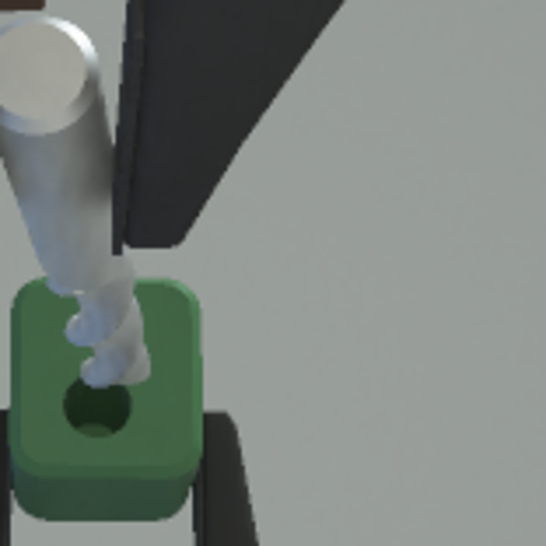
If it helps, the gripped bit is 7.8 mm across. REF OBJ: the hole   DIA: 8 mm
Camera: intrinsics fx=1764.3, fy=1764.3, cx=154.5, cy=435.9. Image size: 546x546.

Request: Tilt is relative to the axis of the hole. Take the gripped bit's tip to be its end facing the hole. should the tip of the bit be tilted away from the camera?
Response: no
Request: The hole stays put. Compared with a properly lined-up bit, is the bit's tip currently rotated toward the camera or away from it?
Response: The tip is rotated 6° away from the camera.
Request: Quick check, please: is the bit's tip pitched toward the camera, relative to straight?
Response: No
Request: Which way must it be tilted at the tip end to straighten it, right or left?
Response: left
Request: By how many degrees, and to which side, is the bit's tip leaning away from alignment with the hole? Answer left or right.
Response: 5 degrees, right
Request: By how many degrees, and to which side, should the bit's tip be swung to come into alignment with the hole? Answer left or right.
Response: 5 degrees, left
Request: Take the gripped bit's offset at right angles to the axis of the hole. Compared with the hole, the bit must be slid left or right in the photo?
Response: Left
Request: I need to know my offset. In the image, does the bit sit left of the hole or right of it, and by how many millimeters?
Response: Right of it, 1.6 mm
